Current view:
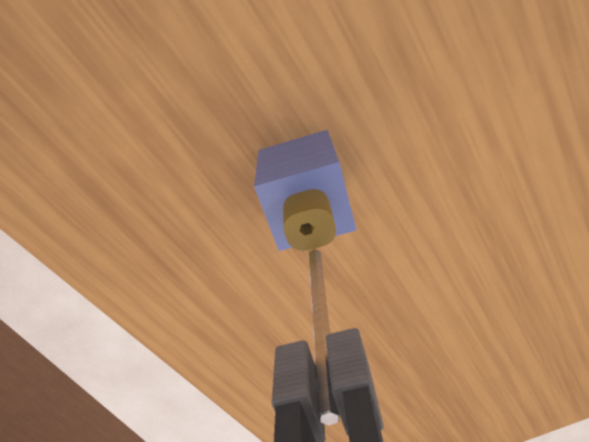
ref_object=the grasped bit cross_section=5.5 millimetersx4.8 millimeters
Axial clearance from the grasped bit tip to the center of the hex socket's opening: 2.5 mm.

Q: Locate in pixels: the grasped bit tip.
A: (314, 254)
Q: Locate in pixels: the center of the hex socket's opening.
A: (306, 229)
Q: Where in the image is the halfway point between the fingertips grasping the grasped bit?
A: (323, 359)
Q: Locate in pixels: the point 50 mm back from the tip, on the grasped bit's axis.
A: (323, 347)
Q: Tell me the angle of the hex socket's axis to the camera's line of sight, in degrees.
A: 31.3 degrees
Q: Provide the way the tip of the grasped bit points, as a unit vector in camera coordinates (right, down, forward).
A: [0.00, -0.47, 0.88]
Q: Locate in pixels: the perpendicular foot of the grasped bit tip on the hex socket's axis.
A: (307, 232)
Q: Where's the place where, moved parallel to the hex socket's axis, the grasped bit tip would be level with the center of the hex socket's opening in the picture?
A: (314, 250)
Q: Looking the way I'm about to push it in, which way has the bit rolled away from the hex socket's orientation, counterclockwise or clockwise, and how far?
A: Counterclockwise, 12.4°.
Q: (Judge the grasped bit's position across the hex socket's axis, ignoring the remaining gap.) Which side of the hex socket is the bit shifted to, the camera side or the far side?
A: The far side, 10.4 mm.
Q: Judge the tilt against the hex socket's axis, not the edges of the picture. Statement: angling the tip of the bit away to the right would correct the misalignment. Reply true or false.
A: false
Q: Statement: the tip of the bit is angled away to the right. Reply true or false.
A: true
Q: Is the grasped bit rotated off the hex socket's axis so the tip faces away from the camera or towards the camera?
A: Away
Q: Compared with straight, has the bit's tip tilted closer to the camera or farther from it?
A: Farther from the camera.
